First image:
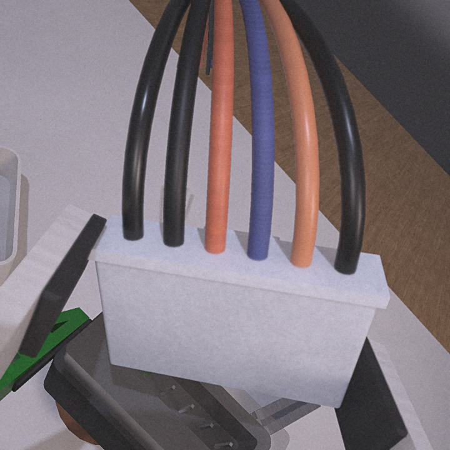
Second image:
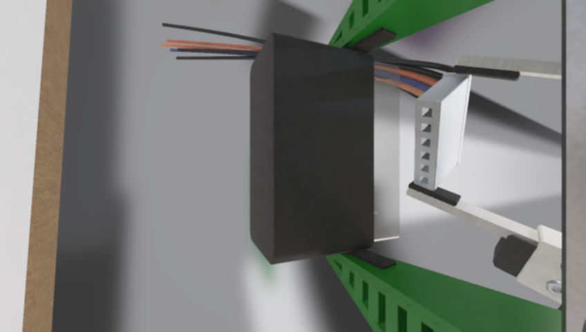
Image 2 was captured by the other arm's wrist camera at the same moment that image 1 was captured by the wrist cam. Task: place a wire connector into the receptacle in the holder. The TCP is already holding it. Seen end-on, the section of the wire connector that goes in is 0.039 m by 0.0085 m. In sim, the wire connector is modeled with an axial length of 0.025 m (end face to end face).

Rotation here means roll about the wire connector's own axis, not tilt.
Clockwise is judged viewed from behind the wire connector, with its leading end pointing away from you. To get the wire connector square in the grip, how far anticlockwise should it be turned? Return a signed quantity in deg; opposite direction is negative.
8
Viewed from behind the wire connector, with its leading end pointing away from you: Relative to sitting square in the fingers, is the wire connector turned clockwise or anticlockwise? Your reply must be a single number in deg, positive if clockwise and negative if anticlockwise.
8
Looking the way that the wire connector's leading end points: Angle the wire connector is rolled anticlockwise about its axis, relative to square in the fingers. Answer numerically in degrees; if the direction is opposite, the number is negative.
-8
